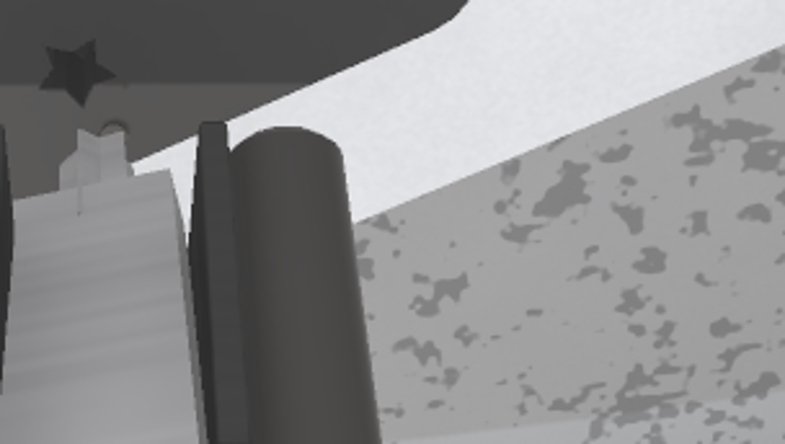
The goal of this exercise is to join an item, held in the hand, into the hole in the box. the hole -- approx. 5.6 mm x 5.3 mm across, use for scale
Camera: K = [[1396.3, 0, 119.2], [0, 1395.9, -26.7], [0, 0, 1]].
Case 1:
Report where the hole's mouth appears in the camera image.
(75, 72)
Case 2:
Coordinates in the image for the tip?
(97, 155)
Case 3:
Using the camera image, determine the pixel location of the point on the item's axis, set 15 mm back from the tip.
(101, 297)
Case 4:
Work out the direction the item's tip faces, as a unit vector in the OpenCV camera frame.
[-0.03, -0.44, 0.90]
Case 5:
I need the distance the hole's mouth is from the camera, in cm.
9.9 cm
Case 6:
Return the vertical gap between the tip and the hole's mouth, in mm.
5.9 mm
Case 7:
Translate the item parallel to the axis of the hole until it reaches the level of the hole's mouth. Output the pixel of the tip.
(97, 108)
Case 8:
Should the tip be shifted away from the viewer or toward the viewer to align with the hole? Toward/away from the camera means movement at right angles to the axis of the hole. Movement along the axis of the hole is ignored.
Toward
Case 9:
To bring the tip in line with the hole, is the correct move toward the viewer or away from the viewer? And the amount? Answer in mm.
Toward, 3.0 mm
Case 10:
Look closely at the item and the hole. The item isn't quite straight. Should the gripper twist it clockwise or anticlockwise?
anticlockwise
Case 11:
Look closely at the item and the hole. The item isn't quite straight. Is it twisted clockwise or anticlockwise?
clockwise
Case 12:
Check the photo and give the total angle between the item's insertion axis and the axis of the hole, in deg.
1°
